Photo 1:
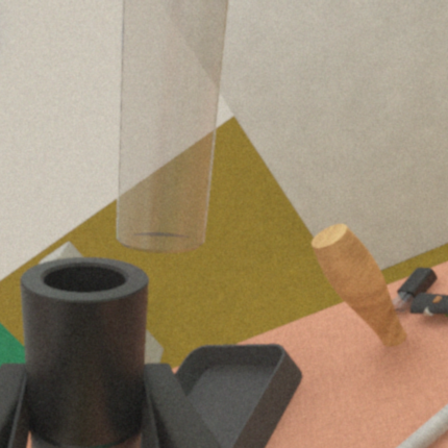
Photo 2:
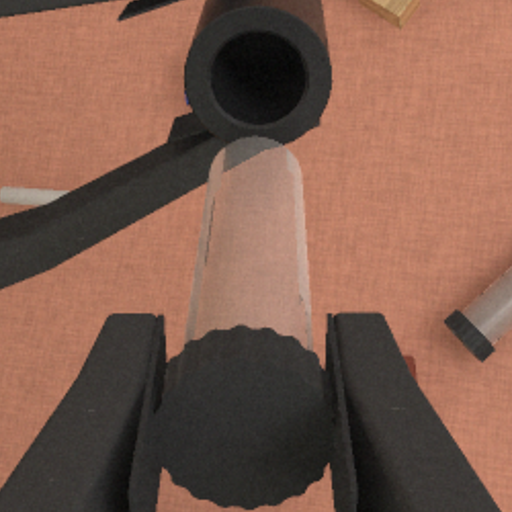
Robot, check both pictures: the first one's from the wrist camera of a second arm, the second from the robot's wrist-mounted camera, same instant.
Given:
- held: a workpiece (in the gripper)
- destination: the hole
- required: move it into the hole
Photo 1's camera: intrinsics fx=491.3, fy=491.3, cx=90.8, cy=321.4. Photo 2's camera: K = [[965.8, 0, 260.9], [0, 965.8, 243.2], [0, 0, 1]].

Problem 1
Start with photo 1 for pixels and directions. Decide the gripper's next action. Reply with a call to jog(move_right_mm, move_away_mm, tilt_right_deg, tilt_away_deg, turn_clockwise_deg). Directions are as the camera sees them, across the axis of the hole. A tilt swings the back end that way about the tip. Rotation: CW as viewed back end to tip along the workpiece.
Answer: jog(-18.1, 5.2, 0, -1, 0)
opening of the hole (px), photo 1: (84, 276)
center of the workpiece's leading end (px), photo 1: (159, 242)
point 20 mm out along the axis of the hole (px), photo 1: (84, 196)
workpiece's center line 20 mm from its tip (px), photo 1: (165, 152)
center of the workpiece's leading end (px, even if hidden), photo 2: (255, 178)
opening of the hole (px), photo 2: (257, 80)
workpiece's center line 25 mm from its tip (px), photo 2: (253, 228)
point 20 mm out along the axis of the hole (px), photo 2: (255, 110)
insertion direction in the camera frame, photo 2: [0.02, -0.45, 0.89]
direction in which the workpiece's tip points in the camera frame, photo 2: [0.01, -0.45, 0.89]
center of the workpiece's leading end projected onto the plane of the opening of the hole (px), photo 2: (256, 160)
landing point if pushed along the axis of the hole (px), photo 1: (157, 285)

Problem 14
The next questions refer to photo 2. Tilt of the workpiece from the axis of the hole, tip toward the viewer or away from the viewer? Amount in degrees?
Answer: 0 degrees
